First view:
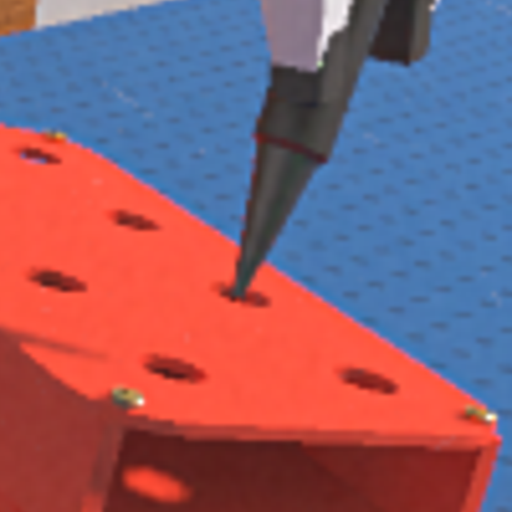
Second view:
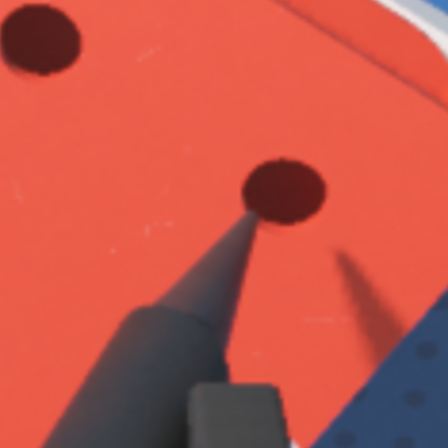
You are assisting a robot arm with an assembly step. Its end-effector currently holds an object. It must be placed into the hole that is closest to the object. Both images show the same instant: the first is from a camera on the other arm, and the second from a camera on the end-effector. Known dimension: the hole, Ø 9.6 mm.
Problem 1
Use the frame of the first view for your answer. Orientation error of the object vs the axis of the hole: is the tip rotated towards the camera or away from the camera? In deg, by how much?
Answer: towards, 20 degrees
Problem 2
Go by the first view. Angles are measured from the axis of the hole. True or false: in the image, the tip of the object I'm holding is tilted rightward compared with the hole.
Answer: False
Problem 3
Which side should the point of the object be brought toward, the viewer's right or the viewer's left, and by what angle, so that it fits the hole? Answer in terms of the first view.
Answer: The viewer's right, 4°
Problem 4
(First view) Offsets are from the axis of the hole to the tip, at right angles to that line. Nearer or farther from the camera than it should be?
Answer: farther
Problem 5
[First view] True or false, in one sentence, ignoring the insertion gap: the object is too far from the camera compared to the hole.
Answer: True, it is too far from the camera.
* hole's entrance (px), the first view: (171, 368)
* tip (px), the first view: (236, 297)
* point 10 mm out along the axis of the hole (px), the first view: (192, 295)
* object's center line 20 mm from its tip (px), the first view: (289, 150)
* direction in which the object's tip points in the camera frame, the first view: [-0.34, 0.94, -0.02]
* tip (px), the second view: (251, 218)
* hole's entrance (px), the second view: (284, 197)
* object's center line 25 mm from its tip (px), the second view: (150, 397)
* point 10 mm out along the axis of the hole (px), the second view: (290, 254)
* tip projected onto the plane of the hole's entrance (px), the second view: (249, 158)
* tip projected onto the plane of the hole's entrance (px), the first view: (214, 375)
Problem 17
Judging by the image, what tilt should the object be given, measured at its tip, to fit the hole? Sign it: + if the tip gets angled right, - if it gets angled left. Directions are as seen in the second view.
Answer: -21°
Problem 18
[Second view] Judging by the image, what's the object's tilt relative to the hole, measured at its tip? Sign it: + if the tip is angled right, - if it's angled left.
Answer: 21°
